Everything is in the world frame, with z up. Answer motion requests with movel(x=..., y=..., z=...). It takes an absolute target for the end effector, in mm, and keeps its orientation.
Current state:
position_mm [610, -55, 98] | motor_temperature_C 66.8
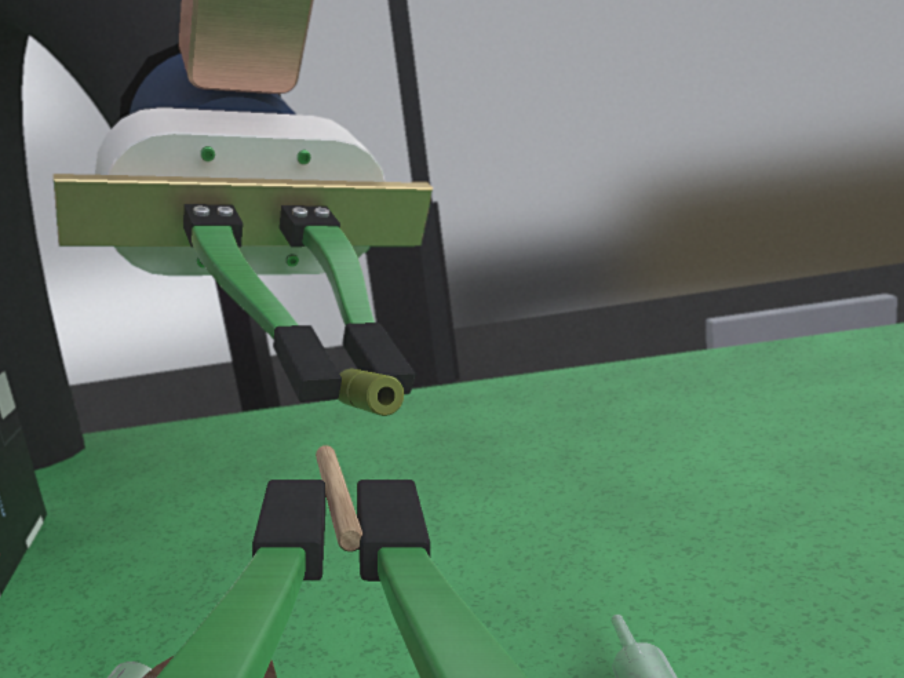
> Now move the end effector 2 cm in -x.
movel(x=590, y=-55, z=98)
